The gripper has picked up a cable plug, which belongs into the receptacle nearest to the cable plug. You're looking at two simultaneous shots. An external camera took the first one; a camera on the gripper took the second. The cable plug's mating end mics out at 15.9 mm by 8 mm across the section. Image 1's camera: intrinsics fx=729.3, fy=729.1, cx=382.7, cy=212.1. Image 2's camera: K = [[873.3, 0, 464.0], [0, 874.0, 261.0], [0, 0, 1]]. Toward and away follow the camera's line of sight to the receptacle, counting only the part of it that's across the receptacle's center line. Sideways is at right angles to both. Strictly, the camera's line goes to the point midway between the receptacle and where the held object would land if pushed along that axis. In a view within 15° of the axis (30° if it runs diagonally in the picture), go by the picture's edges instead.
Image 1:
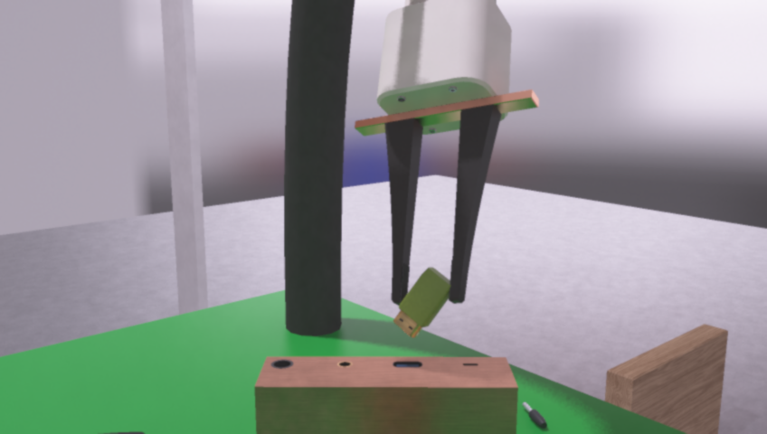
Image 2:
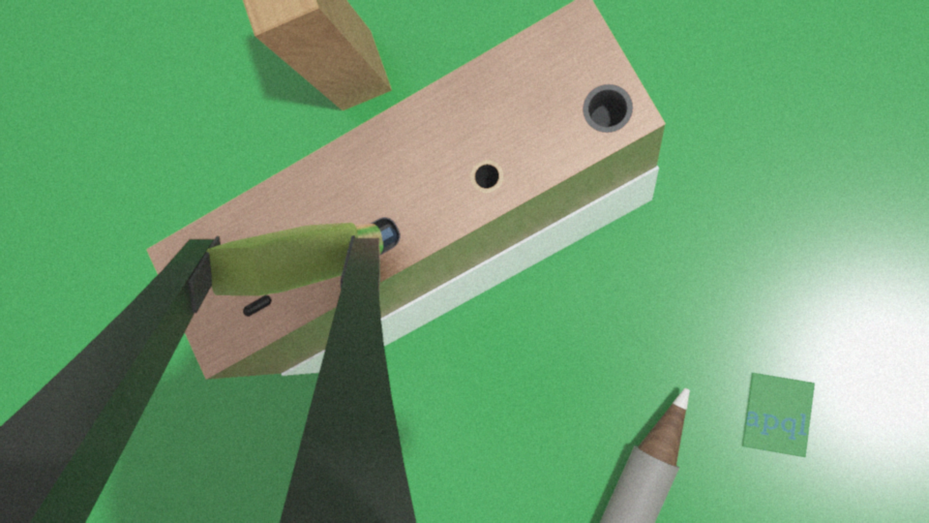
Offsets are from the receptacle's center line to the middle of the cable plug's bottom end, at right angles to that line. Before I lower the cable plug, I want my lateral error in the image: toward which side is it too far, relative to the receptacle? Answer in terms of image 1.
The left.
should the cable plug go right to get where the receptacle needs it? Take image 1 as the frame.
yes
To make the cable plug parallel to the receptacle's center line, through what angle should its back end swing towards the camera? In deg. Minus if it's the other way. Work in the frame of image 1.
1
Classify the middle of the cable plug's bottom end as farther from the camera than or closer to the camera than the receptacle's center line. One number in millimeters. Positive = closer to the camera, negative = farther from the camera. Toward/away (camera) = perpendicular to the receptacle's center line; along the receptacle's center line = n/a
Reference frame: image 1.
-3.3
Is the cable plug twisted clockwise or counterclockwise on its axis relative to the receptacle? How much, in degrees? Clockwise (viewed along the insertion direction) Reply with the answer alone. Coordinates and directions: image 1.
27° clockwise
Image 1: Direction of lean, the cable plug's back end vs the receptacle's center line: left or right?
Right
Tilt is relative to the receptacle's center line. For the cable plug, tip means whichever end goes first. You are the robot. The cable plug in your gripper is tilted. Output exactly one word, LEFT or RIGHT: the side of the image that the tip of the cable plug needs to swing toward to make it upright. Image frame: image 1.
RIGHT
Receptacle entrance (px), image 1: (407, 364)
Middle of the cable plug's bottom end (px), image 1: (404, 329)
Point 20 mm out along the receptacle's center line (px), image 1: (407, 331)
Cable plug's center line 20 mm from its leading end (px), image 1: (424, 301)
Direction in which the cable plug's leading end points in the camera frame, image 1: [-0.56, 0.81, 0.16]
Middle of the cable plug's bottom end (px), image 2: (360, 240)
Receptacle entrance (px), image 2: (370, 242)
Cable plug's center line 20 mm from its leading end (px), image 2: (296, 256)
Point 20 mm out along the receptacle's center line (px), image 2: (347, 232)
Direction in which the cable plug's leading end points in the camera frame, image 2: [0.63, -0.20, 0.75]
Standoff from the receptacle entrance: 19.9 mm
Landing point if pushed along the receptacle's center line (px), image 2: (382, 249)
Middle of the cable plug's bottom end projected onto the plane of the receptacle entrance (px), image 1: (404, 362)
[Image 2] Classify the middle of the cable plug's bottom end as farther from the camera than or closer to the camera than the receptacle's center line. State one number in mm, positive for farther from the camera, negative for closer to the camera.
-3.8
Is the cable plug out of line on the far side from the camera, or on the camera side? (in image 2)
On the camera side, 3.8 mm.
